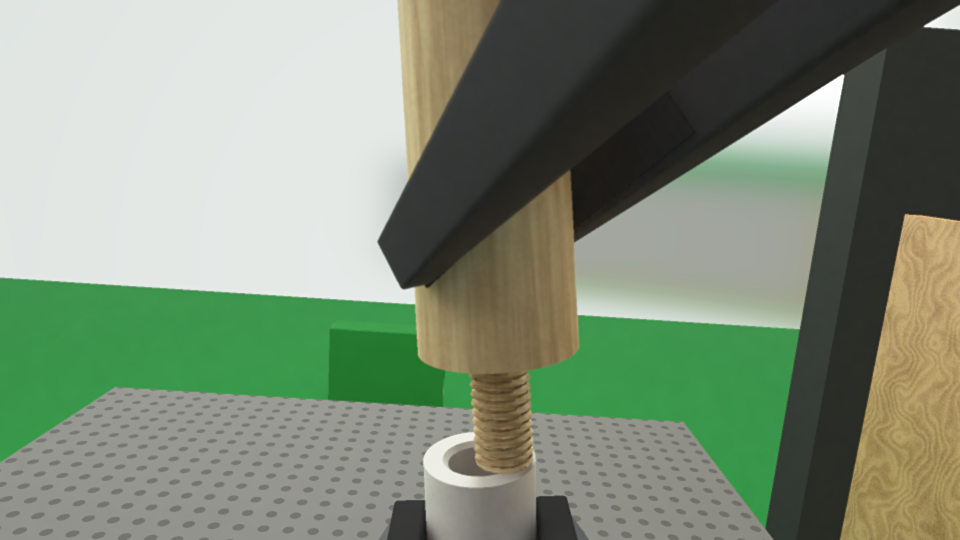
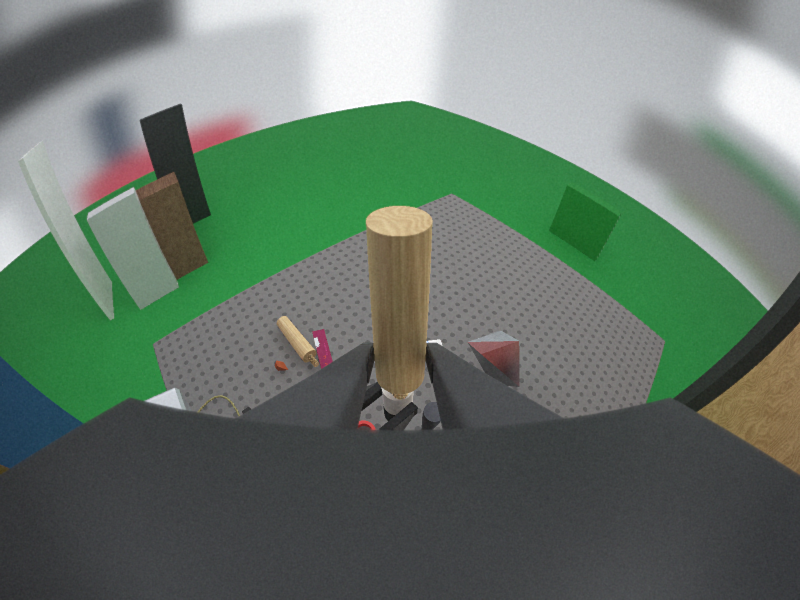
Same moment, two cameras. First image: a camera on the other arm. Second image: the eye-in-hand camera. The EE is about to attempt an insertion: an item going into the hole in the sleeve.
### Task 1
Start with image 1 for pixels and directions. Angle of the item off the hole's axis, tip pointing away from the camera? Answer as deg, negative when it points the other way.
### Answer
-1
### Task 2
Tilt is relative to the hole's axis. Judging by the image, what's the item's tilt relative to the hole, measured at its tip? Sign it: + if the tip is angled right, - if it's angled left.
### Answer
2°
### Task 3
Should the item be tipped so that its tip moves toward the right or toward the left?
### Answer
Its tip should move toward the left.
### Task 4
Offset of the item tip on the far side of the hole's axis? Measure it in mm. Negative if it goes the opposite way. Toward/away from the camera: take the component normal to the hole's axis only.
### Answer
-1.7
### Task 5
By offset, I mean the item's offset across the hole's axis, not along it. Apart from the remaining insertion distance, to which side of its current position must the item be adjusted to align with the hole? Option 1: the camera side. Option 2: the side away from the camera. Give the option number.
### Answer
2
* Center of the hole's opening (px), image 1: [479, 457]
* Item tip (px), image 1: [504, 459]
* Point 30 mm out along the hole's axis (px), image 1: [474, 285]
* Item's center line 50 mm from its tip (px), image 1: [487, 156]
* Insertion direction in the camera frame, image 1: [0.02, 0.98, 0.19]
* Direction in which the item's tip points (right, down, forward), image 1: [0.06, 0.98, 0.17]
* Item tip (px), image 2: [400, 392]
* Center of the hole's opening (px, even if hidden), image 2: [397, 386]
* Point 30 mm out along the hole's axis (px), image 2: [397, 357]
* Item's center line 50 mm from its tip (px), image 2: [399, 336]
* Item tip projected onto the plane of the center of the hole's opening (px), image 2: [400, 392]
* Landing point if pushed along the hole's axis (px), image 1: [504, 461]
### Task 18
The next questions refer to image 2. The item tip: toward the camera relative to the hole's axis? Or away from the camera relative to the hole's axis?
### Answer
Toward
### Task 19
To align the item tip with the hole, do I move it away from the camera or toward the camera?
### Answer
Away
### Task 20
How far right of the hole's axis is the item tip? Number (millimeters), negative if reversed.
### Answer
1.5
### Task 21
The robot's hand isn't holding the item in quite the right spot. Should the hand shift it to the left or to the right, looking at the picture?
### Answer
It should shift it to the left.
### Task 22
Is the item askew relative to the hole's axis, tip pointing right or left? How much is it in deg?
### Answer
0 degrees
